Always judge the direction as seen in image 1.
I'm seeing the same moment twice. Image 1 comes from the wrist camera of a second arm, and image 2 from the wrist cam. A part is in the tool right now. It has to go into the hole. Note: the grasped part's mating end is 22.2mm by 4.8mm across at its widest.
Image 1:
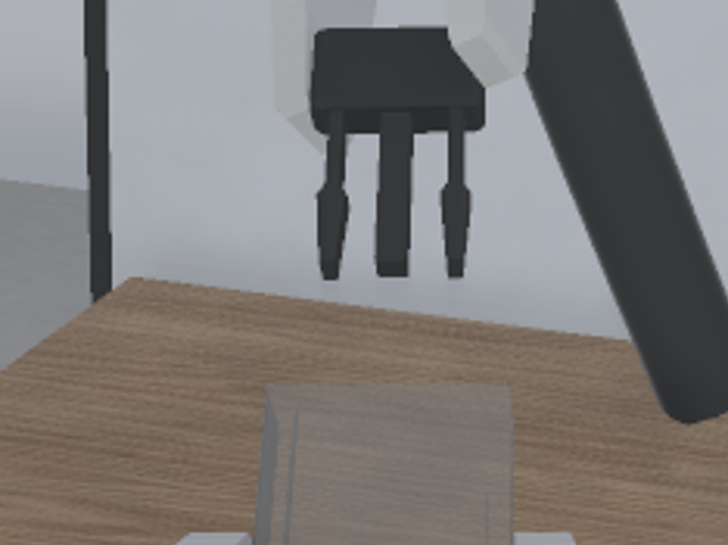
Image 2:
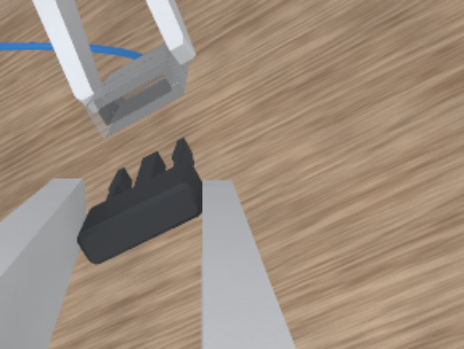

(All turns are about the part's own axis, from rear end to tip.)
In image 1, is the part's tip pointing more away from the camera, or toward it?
Toward

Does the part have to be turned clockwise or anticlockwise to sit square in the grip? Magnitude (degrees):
Anticlockwise, 28°
